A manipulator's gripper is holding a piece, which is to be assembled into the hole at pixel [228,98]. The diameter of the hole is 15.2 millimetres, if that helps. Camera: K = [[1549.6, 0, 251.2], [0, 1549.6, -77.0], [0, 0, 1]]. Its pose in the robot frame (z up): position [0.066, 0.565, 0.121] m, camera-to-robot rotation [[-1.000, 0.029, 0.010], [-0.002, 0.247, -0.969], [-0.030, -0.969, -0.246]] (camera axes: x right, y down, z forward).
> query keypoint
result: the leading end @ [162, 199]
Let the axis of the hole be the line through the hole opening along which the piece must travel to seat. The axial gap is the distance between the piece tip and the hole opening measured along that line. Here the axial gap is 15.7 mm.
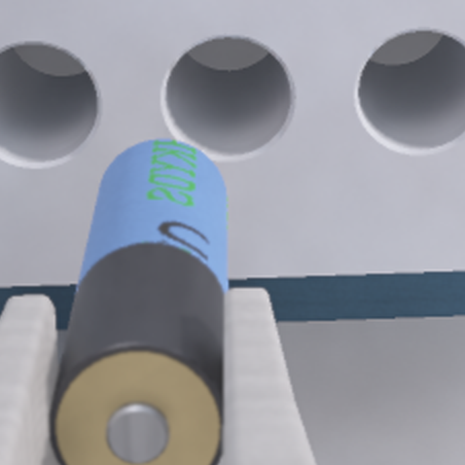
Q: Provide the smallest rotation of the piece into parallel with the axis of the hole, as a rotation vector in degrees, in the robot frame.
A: [-3, 0, 0]

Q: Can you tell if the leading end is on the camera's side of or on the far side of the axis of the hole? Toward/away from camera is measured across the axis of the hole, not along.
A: far side

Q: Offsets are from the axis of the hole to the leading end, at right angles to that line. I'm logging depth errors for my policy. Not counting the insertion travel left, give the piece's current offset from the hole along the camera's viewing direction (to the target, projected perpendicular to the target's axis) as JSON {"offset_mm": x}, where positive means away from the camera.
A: {"offset_mm": 6.2}

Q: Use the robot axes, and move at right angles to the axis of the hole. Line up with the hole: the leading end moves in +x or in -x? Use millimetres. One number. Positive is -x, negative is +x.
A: +7.4

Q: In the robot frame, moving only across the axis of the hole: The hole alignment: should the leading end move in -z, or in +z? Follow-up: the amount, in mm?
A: 5.6 mm +z

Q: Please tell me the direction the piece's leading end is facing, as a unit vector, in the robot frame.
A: [0.02, -1.00, -0.06]

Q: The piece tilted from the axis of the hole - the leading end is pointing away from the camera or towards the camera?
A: away

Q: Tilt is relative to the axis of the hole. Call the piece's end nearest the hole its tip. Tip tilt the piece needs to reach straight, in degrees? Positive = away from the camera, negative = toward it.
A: -3°
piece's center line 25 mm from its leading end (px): [152, 294]
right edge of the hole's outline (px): [291, 101]
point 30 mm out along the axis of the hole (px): [228, 204]
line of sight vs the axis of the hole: 21°
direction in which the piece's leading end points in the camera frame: [-0.02, -0.19, 0.98]
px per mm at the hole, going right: 8.4
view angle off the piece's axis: 21°
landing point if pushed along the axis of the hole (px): [167, 144]
